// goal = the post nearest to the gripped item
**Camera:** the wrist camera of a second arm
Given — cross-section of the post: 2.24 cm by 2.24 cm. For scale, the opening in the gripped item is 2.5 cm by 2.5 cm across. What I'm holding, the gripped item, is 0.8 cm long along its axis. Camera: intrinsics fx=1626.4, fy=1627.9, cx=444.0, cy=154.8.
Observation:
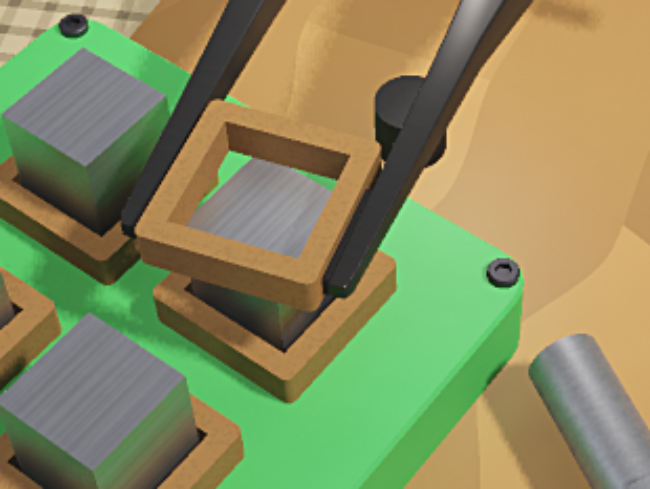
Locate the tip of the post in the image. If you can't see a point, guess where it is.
(267, 214)

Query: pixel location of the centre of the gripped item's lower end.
(264, 216)

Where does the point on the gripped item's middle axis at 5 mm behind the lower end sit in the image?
(261, 199)

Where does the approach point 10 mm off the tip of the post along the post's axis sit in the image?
(263, 179)

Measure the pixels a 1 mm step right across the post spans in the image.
5.5

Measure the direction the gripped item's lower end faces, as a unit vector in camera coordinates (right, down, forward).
[-0.01, 0.65, 0.76]

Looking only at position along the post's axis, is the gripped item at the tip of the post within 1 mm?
Yes

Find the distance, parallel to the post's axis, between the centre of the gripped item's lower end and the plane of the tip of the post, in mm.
0.1 mm

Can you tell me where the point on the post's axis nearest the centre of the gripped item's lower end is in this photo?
(267, 214)

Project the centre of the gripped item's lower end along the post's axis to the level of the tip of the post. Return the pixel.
(264, 217)

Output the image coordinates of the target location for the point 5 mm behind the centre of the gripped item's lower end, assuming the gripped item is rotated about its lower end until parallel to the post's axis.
(261, 199)

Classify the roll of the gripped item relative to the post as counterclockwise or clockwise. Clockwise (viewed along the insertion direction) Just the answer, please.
Counterclockwise

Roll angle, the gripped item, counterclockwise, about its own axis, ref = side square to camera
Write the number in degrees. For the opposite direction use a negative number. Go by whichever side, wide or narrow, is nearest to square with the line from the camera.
-29

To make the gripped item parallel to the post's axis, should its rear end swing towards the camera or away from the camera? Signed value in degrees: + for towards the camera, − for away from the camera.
0
